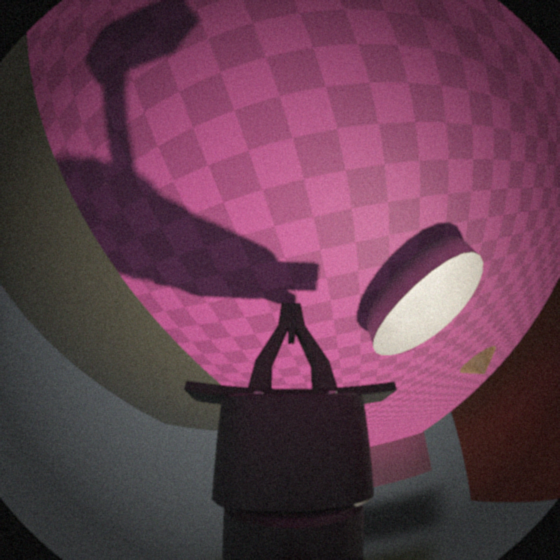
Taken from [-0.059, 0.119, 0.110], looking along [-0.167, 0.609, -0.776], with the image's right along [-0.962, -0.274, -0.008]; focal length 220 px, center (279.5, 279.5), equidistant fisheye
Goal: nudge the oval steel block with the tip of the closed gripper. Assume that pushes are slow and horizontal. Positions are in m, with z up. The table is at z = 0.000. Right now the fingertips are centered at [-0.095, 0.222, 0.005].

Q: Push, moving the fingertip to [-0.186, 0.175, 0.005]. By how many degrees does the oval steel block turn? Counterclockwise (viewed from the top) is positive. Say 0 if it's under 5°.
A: -18
